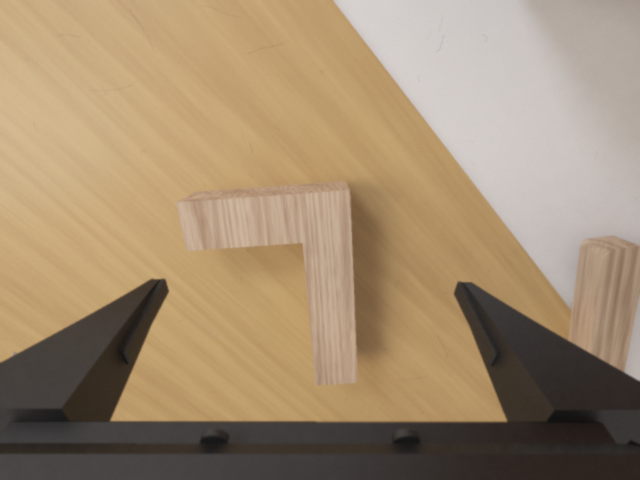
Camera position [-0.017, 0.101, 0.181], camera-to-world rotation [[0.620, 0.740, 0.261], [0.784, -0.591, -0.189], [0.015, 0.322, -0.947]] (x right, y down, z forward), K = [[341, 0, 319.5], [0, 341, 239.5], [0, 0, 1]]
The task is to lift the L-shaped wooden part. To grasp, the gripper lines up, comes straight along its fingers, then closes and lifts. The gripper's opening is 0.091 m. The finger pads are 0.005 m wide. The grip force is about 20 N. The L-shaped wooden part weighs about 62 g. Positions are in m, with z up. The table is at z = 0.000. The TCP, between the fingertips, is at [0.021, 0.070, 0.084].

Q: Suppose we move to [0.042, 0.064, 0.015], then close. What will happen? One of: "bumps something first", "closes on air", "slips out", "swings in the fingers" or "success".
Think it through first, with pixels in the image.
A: Open fingertips: [243, 261] and [415, 263]
Their height above the table: 0.015 m
Way in: clear.
The fingers overlap it by 0.012 m from their tips.
Width at the pads: 0.023 m
Once gripped, the pads press on it about 5° from head-on.
Weight: about 62 g
Center of mass: [302, 263]
The pads can hold that.
Answer: success

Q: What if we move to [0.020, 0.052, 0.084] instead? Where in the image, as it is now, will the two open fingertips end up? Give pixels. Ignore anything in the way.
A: [126, 315] and [405, 318]
